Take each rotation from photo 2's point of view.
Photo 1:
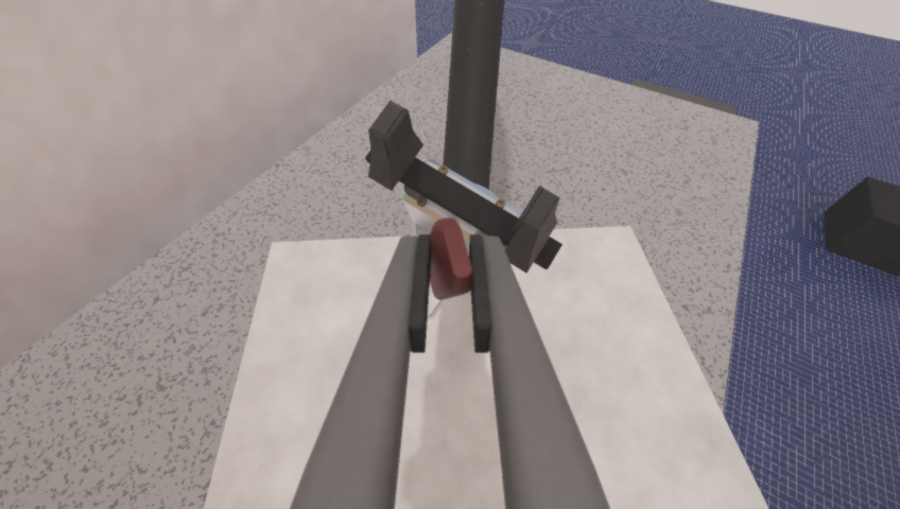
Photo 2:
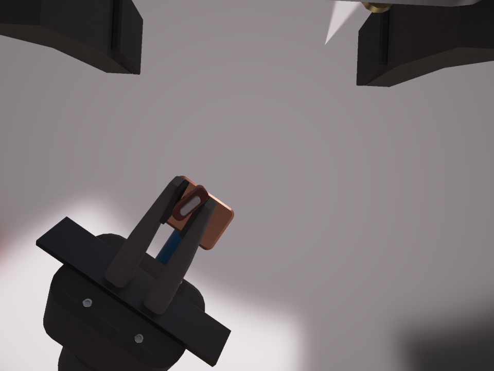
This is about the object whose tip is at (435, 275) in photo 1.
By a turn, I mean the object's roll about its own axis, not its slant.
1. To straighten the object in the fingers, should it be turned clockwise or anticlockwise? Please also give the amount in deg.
Anticlockwise, 14°
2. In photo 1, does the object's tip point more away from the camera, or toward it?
Away
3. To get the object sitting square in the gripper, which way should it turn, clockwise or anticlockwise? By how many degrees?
Anticlockwise, 14°
